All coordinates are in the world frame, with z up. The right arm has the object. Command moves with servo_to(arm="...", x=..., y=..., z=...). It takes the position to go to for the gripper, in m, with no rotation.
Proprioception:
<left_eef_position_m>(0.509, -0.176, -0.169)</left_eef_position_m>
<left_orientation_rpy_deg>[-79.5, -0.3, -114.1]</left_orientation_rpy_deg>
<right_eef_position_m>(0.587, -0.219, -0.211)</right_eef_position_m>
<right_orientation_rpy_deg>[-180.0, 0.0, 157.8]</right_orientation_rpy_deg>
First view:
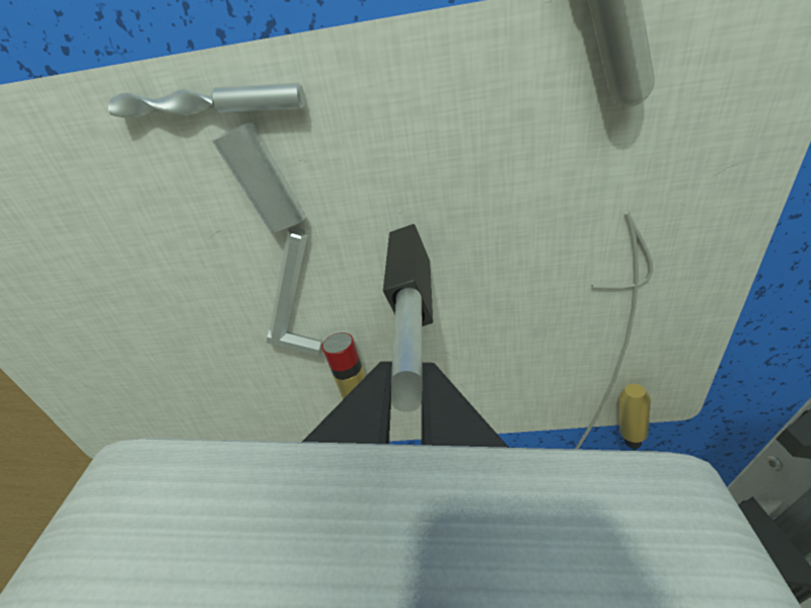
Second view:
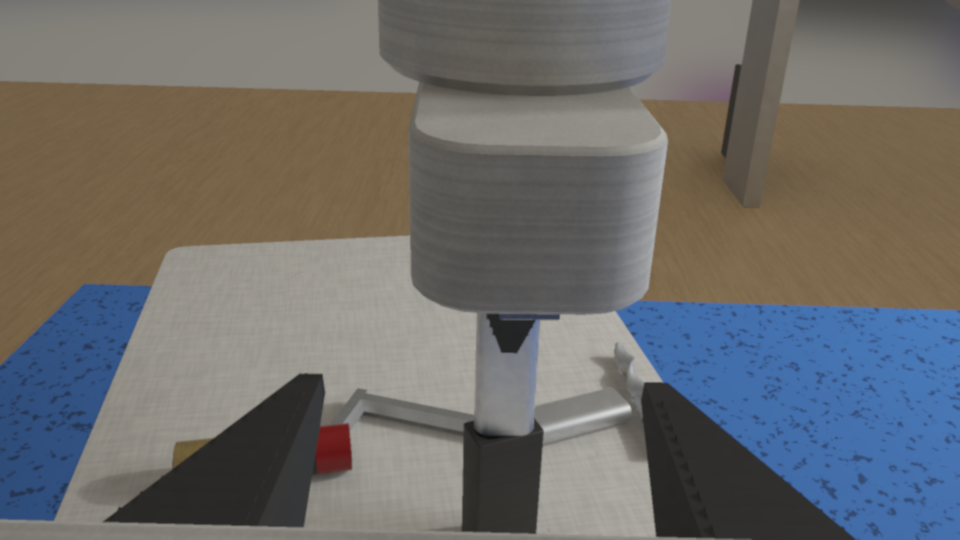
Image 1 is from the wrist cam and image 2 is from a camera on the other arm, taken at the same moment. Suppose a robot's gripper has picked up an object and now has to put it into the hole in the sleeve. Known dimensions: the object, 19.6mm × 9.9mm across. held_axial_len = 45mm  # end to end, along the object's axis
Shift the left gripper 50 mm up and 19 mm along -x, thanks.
servo_to(arm="left", x=0.490, y=-0.176, z=-0.119)

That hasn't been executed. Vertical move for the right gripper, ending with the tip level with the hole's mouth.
servo_to(arm="right", x=0.587, y=-0.219, z=-0.211)
